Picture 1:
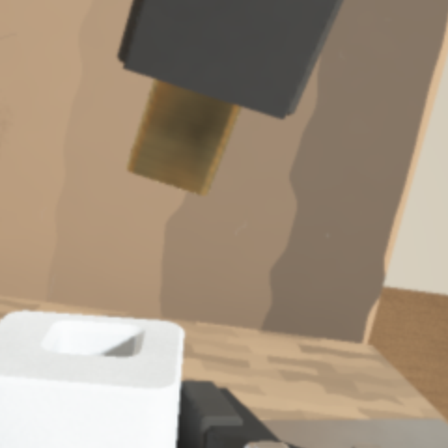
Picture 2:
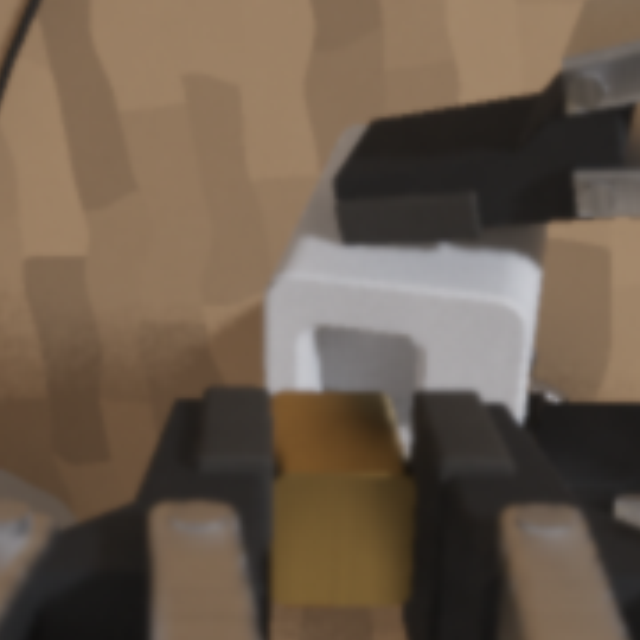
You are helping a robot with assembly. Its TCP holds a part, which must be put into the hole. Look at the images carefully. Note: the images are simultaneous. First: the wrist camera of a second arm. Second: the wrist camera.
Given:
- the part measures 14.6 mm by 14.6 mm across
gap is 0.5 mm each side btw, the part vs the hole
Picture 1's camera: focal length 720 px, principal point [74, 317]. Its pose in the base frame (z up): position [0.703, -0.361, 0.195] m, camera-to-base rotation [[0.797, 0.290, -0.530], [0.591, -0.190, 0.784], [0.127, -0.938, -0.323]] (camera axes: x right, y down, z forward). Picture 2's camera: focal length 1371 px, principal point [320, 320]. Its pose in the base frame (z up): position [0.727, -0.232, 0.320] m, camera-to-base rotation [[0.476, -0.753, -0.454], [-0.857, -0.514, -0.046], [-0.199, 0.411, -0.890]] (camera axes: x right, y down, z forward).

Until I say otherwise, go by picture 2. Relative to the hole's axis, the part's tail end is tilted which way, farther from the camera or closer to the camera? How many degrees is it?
19 degrees closer

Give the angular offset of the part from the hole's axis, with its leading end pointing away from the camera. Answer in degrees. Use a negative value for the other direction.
19

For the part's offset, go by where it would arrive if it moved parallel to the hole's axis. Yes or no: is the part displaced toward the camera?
Yes

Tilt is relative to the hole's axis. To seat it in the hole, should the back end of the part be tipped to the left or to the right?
left

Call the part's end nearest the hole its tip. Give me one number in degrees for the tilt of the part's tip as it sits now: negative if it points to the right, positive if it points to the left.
+9°
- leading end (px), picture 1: [169, 169]
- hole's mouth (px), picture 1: [94, 337]
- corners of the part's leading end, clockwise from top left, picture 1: [134, 143], [210, 168], [207, 198], [124, 171]
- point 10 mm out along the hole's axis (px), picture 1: [96, 287]
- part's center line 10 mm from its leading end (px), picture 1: [188, 114]
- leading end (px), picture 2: [329, 448]
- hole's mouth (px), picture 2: [360, 383]
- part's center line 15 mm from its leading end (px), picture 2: [336, 497]
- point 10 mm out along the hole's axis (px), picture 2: [347, 423]
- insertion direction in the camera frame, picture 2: [0.20, -0.50, 0.84]
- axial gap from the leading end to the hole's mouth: 32.7 mm
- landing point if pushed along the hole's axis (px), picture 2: [375, 311]
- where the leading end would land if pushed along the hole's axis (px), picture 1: [158, 345]
